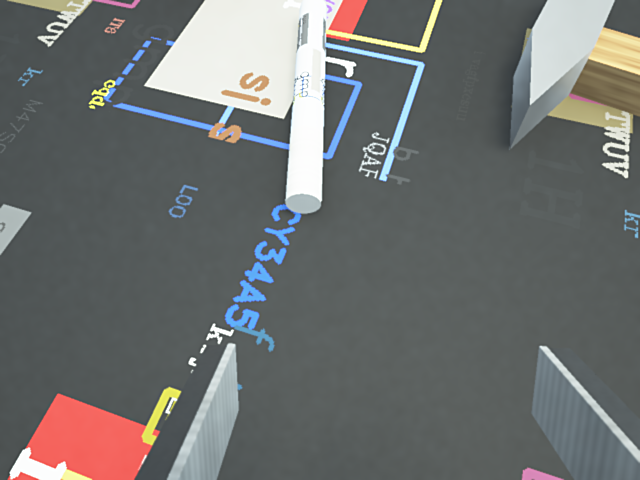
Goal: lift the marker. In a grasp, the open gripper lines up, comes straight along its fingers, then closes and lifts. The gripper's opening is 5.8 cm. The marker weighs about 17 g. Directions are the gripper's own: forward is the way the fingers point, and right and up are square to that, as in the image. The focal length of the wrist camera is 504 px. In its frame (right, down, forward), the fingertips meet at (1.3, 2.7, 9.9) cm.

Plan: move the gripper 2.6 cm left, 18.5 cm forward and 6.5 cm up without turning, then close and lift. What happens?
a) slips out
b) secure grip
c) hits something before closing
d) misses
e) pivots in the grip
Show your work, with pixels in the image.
Open fingertips: (248, 81) and (359, 81)
Their height above the table: 1.3 cm
Way in: clear.
The fingers overlap it by 1.2 cm from their tips.
Width at the pads: 1.5 cm
Once gripped, the pads press on it head-on.
Weight: about 17 g
Center of mass: (308, 93)
The pads can hold that.
Answer: b

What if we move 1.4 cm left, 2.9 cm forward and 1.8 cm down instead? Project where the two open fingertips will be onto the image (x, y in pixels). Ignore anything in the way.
(207, 378) and (429, 381)

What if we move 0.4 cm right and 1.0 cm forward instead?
(263, 352) and (533, 354)
